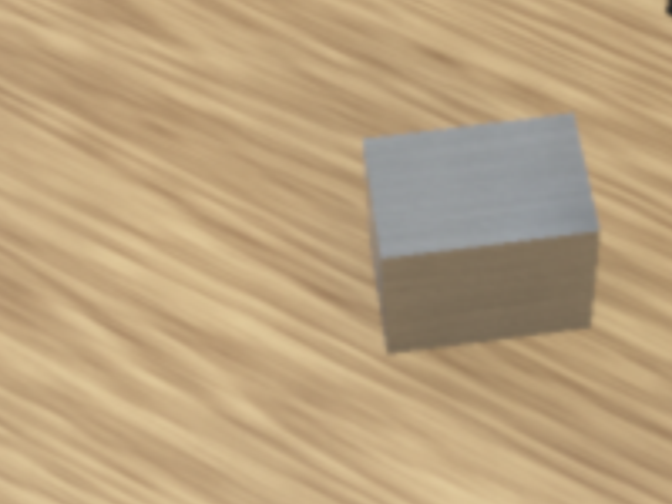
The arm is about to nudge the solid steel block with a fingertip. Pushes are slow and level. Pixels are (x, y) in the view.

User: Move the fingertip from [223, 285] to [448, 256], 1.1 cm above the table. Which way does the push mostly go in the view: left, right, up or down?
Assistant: right

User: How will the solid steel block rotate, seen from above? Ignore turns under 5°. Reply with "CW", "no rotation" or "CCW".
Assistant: no rotation
